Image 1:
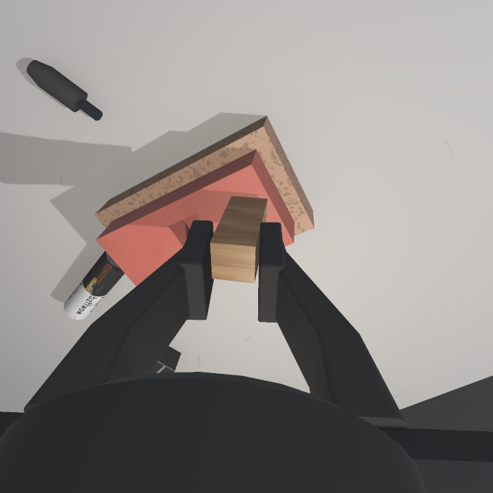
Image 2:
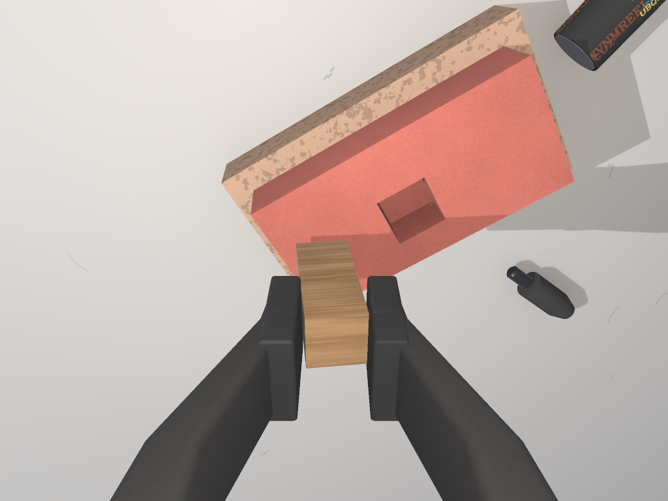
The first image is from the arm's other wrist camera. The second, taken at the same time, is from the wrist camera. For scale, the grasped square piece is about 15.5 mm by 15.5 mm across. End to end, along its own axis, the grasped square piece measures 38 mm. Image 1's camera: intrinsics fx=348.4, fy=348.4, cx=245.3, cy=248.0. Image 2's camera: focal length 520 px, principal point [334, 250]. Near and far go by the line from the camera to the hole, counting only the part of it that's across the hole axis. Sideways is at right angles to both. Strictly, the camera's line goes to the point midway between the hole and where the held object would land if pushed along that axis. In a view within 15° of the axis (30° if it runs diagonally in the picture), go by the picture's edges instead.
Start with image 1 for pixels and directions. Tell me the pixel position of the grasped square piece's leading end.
[249, 213]
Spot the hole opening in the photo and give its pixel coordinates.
[191, 233]
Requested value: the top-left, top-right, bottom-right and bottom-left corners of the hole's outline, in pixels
[168, 226], [195, 213], [214, 240], [186, 251]
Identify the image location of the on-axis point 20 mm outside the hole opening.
[179, 257]
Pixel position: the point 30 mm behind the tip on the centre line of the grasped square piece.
[236, 251]
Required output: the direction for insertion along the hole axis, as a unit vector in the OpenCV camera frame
[0.13, -0.56, 0.82]
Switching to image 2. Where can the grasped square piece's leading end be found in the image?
[321, 263]
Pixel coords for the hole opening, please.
[411, 211]
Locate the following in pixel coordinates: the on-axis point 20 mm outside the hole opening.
[428, 241]
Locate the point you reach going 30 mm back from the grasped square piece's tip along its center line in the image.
[333, 322]
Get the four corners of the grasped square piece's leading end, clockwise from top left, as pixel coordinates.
[295, 243], [346, 240], [346, 283], [297, 286]
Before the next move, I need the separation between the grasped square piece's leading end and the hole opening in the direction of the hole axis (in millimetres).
3.6 mm
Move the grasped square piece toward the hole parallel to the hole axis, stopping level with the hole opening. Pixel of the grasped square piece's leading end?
[320, 258]
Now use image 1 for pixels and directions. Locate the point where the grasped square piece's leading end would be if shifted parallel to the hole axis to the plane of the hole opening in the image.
[250, 209]
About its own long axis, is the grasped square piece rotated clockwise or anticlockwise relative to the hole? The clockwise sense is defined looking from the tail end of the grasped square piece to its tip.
Clockwise
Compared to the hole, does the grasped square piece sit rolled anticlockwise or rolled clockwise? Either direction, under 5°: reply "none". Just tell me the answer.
Clockwise
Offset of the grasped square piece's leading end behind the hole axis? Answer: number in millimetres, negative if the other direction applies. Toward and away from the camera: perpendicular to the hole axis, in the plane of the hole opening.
-23.4
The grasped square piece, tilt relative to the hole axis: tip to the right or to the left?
Right
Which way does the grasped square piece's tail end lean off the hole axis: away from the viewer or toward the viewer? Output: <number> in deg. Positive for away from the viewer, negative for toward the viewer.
-0.5
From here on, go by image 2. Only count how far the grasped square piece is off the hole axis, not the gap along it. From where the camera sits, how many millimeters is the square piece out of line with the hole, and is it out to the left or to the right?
31.1 mm, to the left
